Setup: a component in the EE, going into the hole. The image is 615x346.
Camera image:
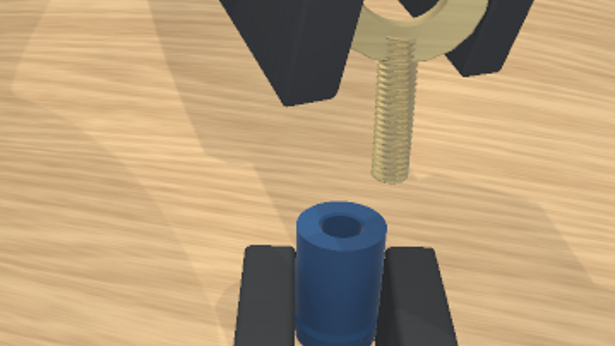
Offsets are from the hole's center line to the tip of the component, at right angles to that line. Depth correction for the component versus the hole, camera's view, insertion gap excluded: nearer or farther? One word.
nearer
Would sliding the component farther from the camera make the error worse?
Yes
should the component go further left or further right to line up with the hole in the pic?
further left
